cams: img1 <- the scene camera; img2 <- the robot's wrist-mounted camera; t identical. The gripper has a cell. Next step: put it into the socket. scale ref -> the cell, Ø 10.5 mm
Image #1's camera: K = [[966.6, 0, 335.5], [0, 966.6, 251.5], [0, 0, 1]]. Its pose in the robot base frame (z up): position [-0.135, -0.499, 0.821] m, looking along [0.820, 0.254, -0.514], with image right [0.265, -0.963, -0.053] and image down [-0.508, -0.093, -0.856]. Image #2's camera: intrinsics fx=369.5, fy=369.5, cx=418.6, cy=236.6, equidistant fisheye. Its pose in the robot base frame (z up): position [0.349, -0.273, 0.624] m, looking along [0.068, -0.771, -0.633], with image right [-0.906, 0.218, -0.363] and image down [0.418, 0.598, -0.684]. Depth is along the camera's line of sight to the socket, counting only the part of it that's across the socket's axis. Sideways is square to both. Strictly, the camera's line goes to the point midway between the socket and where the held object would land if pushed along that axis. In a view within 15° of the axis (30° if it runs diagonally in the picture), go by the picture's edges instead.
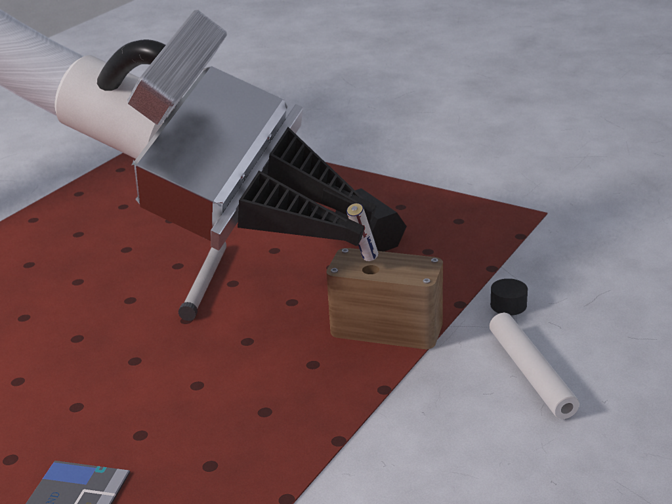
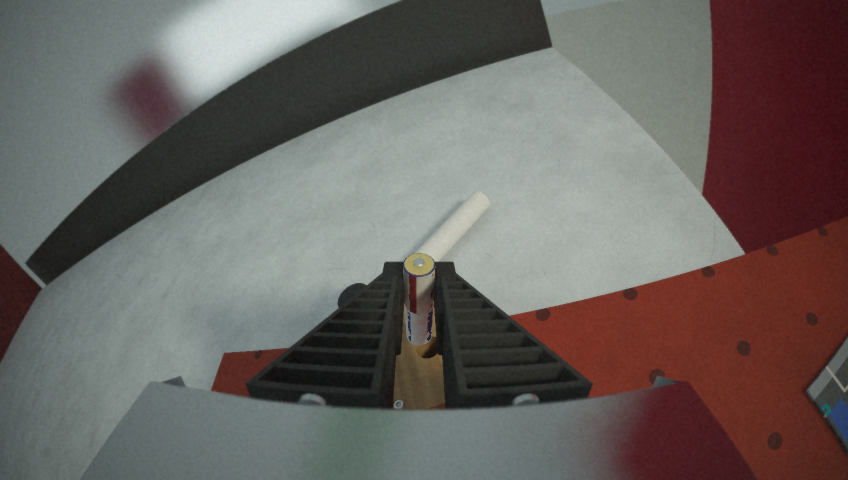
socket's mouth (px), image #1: [370, 269]
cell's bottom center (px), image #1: [370, 255]
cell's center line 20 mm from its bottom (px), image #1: [363, 234]
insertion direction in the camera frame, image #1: [0.05, 0.86, 0.51]
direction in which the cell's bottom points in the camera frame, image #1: [0.24, 0.63, 0.74]
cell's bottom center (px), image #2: [419, 334]
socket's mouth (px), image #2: [428, 347]
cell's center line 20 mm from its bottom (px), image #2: [419, 307]
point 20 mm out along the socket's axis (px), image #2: [411, 323]
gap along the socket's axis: 11.0 mm
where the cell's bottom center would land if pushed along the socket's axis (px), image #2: [428, 347]
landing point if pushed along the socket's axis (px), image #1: [370, 269]

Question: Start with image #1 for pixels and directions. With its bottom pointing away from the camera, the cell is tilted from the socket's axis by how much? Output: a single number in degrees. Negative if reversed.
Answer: 19

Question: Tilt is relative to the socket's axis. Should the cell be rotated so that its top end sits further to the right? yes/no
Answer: yes

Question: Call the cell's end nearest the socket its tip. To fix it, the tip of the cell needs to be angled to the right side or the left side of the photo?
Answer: It needs to be angled to the left side.

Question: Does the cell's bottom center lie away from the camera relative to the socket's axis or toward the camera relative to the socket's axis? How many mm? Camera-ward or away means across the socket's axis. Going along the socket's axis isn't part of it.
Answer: away, 0.1 mm
